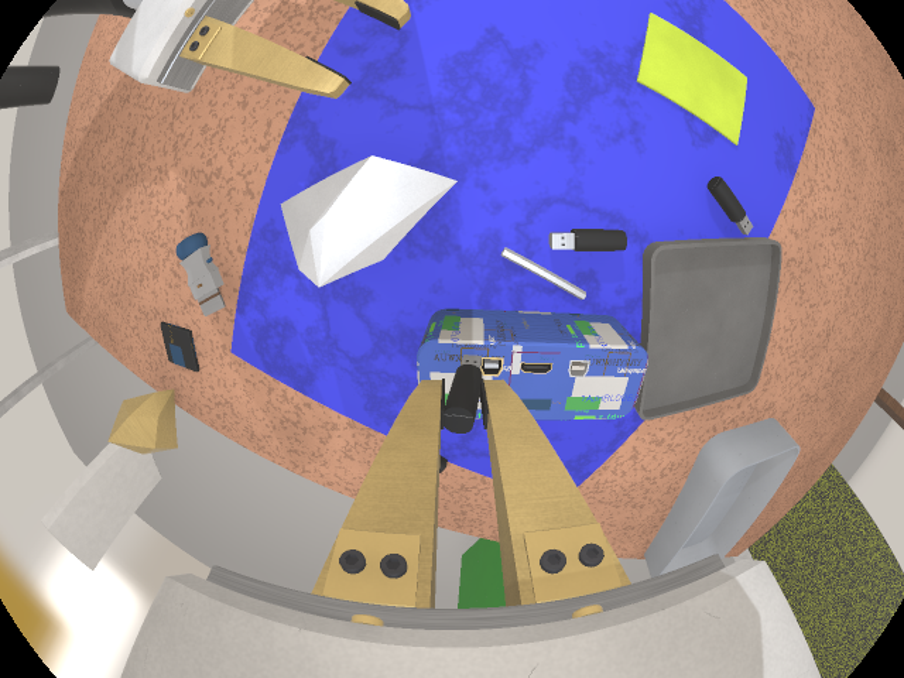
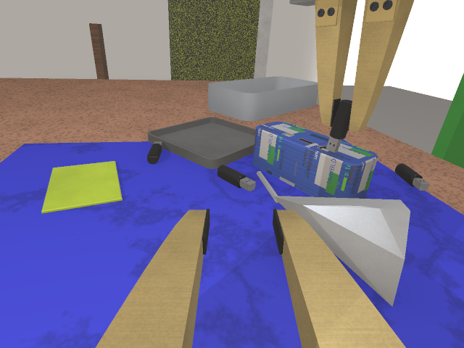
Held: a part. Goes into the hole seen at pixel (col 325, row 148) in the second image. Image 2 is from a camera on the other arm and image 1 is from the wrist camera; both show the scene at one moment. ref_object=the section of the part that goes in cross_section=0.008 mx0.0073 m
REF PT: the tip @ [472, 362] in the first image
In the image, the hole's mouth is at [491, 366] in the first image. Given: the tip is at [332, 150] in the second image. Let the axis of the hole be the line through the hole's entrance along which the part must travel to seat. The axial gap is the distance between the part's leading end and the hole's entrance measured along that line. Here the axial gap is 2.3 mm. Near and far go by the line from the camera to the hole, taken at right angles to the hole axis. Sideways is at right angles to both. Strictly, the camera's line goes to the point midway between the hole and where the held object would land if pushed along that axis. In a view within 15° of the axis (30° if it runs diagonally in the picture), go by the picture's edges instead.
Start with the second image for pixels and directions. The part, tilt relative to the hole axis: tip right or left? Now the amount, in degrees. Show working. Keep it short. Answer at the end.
Tip at [332, 150]
30 mm back along its center line: [344, 114]
If it were straight, that would be at [340, 113]
The difference has a component of 4.0 px right
At about 1.38 px/mm, that's 4.0 / 1.38 = 2.9 mm
Its tail end leans asin(2.9 / 30) = 6° that way, so its tip points left
=> Left, 6°

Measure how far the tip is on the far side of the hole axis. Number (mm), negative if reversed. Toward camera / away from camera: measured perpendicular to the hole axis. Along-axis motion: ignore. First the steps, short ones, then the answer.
The second image: tip at [332, 150], hole at [325, 148]
The first image: tip at [472, 362], hole at [491, 366]
Let g be the gap along the axis, d the offset away from the second image's camera, and s the offset to the right in the second image
s ≈ 5.8 mm
In the second image it looks -0.3 mm out along the axis: 0.94 g + 0.33 d = -0.3
In the first image it looks -2.6 mm out along the axis: 0.5 g + 0.79 d + 0.35 s = -2.6
Solving: g = 2.2 mm, d = -7.3 mm
=> -7.3

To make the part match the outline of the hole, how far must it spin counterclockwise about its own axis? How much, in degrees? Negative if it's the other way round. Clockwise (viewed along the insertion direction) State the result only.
0
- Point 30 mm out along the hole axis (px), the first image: [493, 406]
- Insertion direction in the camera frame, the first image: [0.08, -0.43, 0.90]
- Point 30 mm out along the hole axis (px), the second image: [332, 113]
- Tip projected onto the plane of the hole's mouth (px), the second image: [331, 152]
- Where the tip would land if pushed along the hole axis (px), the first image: [472, 359]
